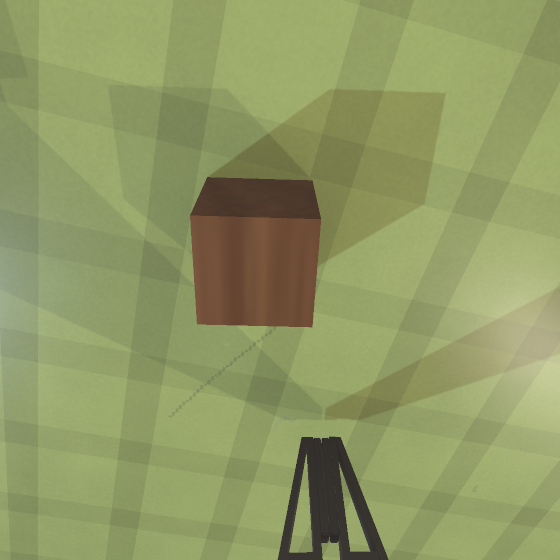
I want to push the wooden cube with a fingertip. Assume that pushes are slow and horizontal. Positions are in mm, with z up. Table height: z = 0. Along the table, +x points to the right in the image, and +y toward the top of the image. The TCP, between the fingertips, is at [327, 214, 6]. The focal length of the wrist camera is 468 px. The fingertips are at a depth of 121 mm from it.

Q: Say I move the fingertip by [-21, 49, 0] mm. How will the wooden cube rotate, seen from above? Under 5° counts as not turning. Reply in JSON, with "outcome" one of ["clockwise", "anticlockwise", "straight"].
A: {"outcome": "clockwise"}
